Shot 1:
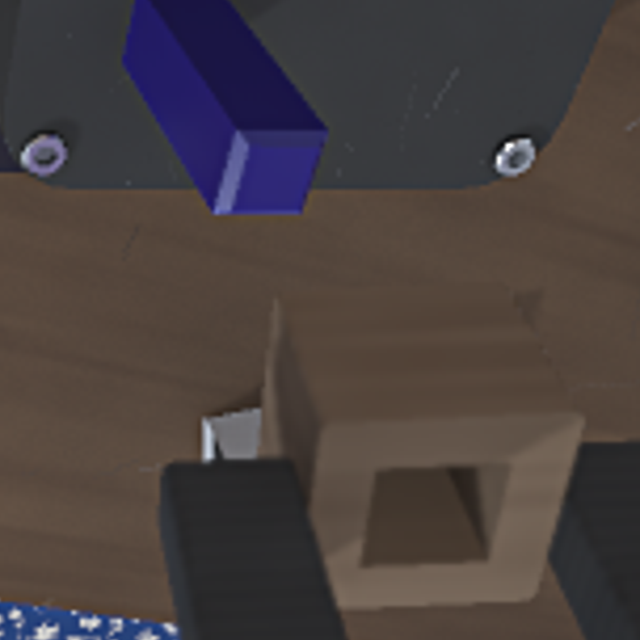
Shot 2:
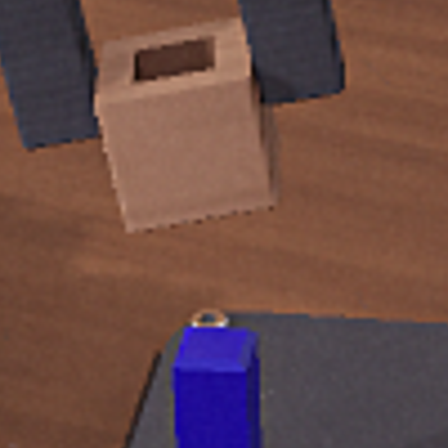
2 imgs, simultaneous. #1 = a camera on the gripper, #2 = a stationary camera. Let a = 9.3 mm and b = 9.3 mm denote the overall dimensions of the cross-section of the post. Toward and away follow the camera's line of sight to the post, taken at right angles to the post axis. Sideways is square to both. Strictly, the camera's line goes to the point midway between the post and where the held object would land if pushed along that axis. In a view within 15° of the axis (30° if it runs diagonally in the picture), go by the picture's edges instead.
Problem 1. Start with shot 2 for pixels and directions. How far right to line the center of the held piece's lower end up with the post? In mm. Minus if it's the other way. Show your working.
Leading end at x=205, y=186, post at x=215, y=342
Gap along the axis ≈ 24.9 mm
Pushed straight on, it lands at x=212, y=359
Its miss has a component of 3.2 px left
Scale that way ≈ 7.97 px/mm
Offset = 3.2 / 7.97 = 0.4 mm
So: 0.4

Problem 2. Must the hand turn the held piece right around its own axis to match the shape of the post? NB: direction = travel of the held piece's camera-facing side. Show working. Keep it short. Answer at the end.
Across its leading end, its midline runs from x=130, y=200 to x=280, y=172
Matched to the post, that would run from x=131, y=194 to x=279, y=178
So it's rolled about 9° right
So: No

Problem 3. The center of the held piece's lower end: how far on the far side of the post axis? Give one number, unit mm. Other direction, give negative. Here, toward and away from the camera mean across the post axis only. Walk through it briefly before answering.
Shot 2: leading end at x=205, y=186, post at x=215, y=342
Shot 1: leading end at x=375, y=378, post at x=274, y=179
Let g be the gap along the axis, d the offset away from shot 2's camera, and s the offset to the right in shot 2
s ≈ -0.4 mm
In shot 2 it looks 18.9 mm out along the axis: 0.84 g + 0.54 d = 18.9
In shot 1 it looks 18.4 mm out along the axis: 0.65 g - 0.65 d + 0.4 s = 18.4
Solving: g = 24.9 mm, d = -3.7 mm
So: -3.7

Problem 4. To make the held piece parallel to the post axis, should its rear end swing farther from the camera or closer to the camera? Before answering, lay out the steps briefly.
If it were straight, the held piece would be seen about 60° from end-on
It's seen about 65° from end-on
Its rear end leans 65 - 60 = 5° farther from the camera, so its leading end points closer to the camera
So: Closer

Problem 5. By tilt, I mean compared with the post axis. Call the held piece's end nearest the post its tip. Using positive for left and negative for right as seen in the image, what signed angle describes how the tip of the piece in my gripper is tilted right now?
-10°

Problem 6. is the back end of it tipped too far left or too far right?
left

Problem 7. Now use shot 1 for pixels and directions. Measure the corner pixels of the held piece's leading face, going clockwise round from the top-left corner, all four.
x=274, y=289, x=508, y=279, x=468, y=458, x=254, y=468

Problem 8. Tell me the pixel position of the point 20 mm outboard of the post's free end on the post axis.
x=361, y=306

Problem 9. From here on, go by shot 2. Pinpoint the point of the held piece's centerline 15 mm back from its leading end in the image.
x=178, y=75

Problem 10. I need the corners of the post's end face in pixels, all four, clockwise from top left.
x=192, y=325, x=247, y=329, x=238, y=360, x=182, y=356

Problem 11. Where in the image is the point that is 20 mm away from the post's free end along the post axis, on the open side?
x=209, y=206

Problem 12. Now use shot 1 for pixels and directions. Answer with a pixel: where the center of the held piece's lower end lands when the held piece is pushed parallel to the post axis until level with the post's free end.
x=267, y=212

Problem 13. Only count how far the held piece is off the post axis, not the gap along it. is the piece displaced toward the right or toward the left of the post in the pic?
toward the left

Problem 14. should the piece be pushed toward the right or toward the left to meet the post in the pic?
toward the right

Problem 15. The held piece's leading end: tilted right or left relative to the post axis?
Right

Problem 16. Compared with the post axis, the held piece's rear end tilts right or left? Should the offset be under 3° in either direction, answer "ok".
Left
